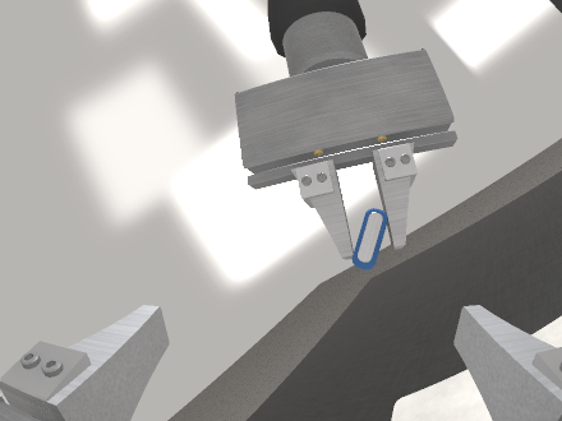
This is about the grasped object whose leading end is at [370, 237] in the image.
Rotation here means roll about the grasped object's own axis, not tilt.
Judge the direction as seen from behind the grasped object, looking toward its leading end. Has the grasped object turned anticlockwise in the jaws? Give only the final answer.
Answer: Yes
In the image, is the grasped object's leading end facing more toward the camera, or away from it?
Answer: Toward
